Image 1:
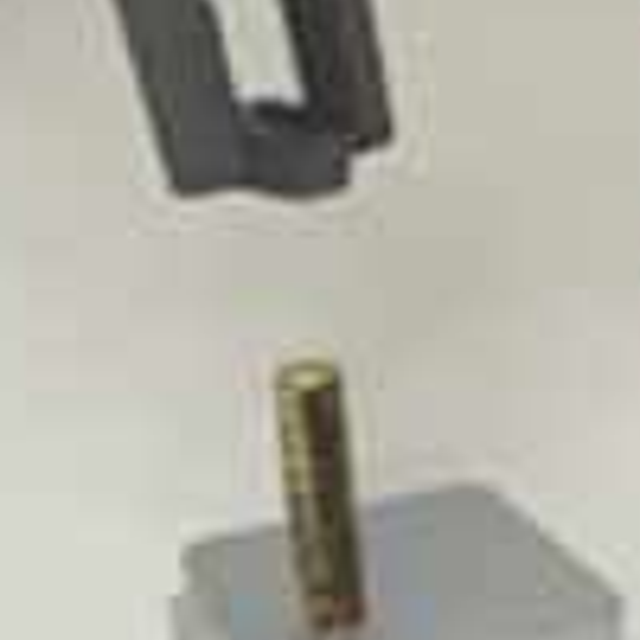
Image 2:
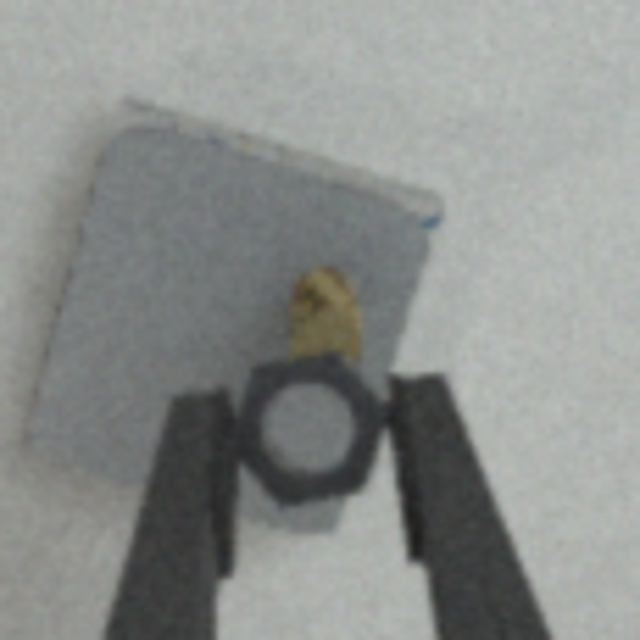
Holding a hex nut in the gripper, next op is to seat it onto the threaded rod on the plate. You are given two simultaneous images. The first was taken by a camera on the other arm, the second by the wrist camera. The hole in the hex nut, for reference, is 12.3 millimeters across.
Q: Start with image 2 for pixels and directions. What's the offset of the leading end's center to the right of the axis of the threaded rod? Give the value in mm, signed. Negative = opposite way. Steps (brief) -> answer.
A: Leading end at (315, 426), threaded rod at (326, 345)
Gap along the axis ≈ 30.3 mm
Pushed straight on, it lands at (314, 377)
Its miss has a component of 11.4 px to the left
Scale that way ≈ 6.35 px/mm
Offset = 11.4 / 6.35 = 1.8 mm
Answer: -1.8
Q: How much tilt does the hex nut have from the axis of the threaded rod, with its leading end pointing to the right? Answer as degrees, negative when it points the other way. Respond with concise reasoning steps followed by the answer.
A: Leading end at (315, 426)
10 mm back along its center line: (307, 429)
If it were straight, that would be at (316, 445)
The difference has a component of 9.3 px to the left
At about 7.58 px/mm, that's 9.3 / 7.58 = 1.2 mm
Its back end leans asin(1.2 / 10) = 7° that way, so its leading end points to the right
Answer: 7
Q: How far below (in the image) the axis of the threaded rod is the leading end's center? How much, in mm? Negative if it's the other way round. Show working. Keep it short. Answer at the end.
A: Leading end at (315, 426), threaded rod at (326, 345)
Gap along the axis ≈ 30.3 mm
Pushed straight on, it lands at (314, 377)
Its miss has a component of 32.0 px toward the bottom of the picture
Scale that way ≈ 6.2 px/mm
Offset = 32.0 / 6.2 = 5.2 mm
Answer: 5.2
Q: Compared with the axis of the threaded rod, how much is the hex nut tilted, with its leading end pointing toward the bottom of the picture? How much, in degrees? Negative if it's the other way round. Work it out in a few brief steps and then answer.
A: Leading end at (315, 426)
10 mm back along its center line: (307, 429)
If it were straight, that would be at (316, 445)
The difference has a component of 15.3 px toward the top of the picture
At about 7.32 px/mm, that's 15.3 / 7.32 = 2.1 mm
Its back end leans asin(2.1 / 10) = 12° that way, so its leading end points toward the bottom of the picture
Answer: 12
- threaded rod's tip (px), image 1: (307, 369)
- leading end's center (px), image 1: (280, 178)
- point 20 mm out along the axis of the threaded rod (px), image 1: (296, 249)
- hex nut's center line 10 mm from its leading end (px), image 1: (289, 118)
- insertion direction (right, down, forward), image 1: [0.09, 0.99, 0.14]
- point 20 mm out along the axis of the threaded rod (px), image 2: (328, 373)
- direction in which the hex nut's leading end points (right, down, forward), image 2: [0.14, -0.02, 0.99]
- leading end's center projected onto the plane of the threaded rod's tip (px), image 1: (298, 359)
